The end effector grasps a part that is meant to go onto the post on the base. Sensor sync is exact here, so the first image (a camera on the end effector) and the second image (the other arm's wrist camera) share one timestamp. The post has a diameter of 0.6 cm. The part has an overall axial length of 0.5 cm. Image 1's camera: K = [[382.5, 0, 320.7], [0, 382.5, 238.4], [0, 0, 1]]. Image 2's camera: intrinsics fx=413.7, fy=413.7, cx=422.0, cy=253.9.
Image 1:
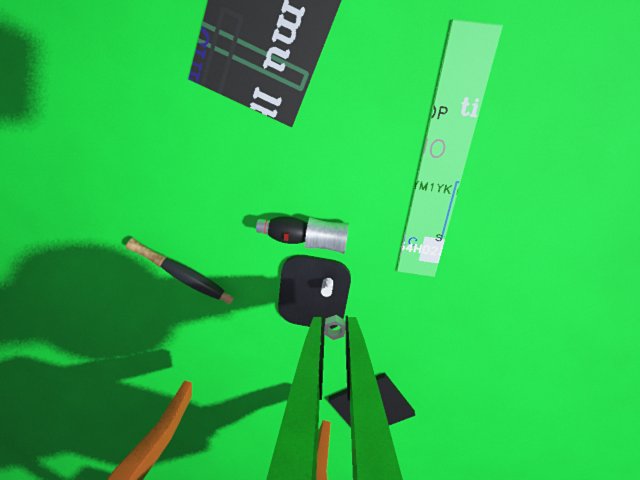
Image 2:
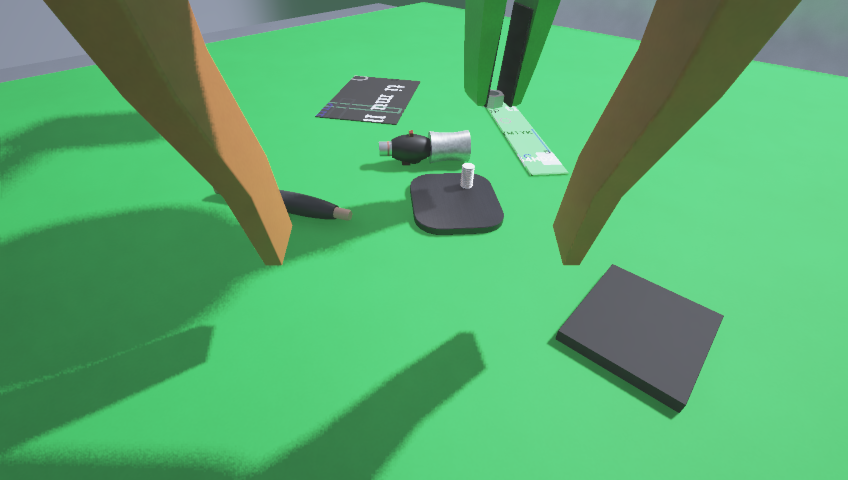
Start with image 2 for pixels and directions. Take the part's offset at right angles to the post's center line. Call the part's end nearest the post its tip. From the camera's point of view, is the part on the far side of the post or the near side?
The far side
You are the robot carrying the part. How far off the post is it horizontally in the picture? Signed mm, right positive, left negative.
+6.2 mm
